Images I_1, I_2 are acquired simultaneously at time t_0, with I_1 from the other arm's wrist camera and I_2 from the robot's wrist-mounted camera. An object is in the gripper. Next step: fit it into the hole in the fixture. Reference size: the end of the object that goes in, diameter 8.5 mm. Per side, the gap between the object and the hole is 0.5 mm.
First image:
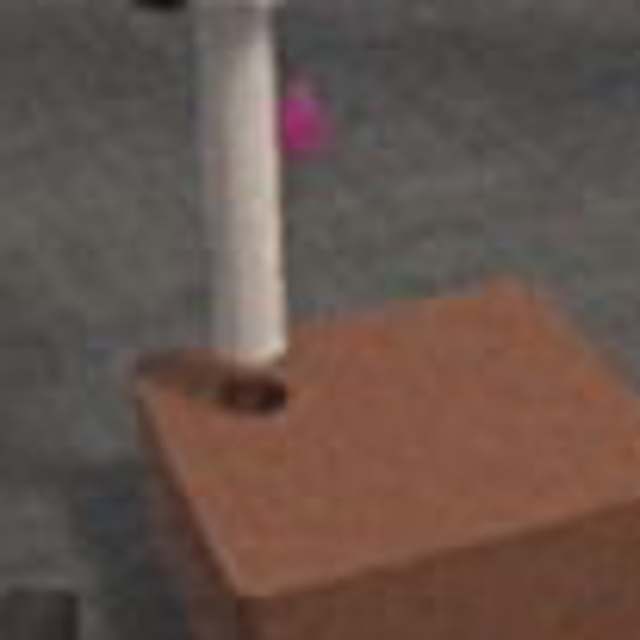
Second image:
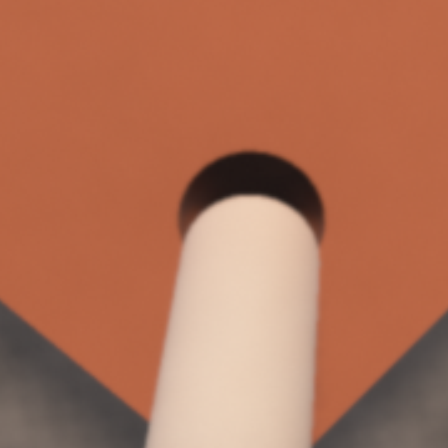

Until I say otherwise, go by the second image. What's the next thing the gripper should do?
It's lined up and straight, so slide it straight in.
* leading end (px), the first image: (250, 345)
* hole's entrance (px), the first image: (253, 396)
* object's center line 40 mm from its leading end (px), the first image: (233, 43)
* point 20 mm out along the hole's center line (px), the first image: (244, 258)
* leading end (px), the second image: (250, 260)
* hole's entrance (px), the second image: (251, 220)
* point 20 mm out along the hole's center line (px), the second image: (237, 343)
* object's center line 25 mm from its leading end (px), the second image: (230, 436)
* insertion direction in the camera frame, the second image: [-0.03, -0.32, 0.95]
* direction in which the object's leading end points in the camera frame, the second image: [-0.02, -0.32, 0.95]
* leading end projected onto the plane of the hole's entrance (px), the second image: (255, 216)
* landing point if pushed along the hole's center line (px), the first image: (254, 398)
